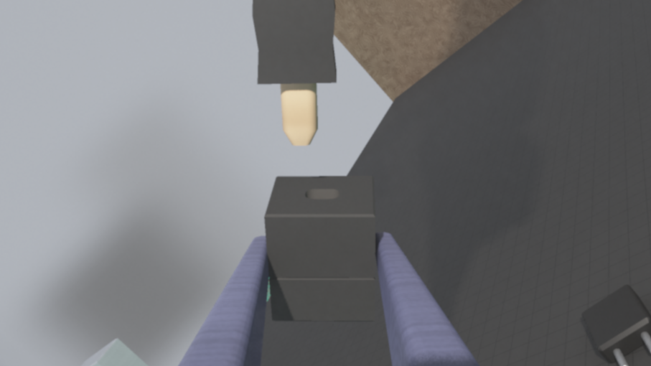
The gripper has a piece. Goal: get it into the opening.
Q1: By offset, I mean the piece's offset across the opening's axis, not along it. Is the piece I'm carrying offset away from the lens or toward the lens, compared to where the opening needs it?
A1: It's offset toward the lens.
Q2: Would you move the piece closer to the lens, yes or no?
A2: No
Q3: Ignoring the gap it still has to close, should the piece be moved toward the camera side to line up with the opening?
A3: No
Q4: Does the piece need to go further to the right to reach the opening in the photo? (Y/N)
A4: Y
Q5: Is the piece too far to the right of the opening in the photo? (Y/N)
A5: N
